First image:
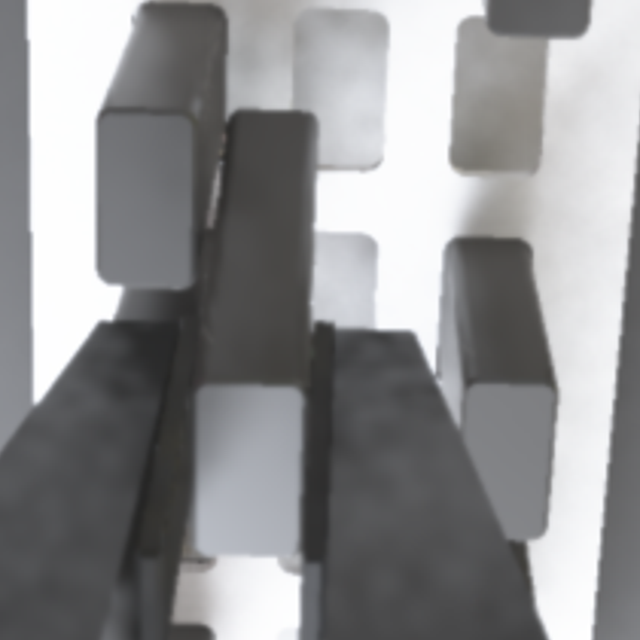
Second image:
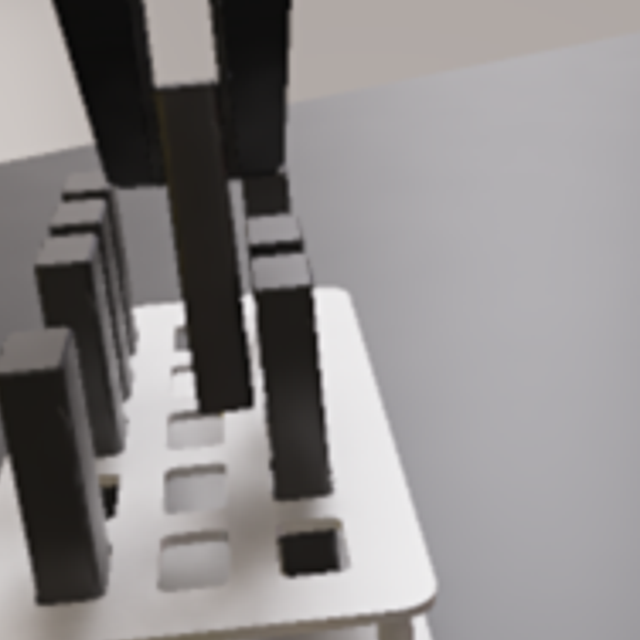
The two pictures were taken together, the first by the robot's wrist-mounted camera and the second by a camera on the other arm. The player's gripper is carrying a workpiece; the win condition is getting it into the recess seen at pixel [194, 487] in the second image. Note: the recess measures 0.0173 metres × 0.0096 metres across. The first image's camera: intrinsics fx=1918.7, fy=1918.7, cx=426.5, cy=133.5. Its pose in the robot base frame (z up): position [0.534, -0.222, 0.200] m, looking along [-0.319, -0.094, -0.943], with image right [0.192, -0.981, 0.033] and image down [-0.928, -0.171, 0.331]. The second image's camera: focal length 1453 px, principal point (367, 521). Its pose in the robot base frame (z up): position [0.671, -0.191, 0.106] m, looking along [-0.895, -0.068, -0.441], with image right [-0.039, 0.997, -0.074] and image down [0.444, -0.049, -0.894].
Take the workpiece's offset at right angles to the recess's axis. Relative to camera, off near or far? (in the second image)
Far
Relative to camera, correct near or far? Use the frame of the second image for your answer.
Near
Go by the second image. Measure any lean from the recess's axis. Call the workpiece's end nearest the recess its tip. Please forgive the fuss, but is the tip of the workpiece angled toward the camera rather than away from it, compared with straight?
Yes
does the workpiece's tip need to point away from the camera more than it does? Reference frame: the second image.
yes
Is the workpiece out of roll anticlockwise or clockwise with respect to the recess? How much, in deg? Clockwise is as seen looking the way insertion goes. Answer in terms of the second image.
0.0 degrees
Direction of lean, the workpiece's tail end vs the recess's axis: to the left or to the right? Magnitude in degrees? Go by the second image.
Left, 0.1 degrees
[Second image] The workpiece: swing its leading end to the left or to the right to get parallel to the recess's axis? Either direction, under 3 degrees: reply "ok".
ok
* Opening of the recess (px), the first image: (339, 91)
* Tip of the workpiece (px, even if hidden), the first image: (272, 184)
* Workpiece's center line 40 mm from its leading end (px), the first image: (252, 424)
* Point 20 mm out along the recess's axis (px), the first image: (337, 159)
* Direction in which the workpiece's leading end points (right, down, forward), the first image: [-0.03, -0.44, 0.90]
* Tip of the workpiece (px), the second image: (226, 400)
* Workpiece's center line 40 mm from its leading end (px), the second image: (191, 129)
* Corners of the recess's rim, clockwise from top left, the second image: (164, 467), (226, 461), (227, 508), (161, 515)
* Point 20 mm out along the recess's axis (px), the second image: (177, 362)
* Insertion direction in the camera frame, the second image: [0.07, 0.89, 0.44]
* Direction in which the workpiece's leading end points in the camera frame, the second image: [0.09, 0.94, 0.33]
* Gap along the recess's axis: 11.0 mm
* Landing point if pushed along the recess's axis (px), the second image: (235, 466)
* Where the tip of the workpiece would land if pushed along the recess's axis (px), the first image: (276, 145)
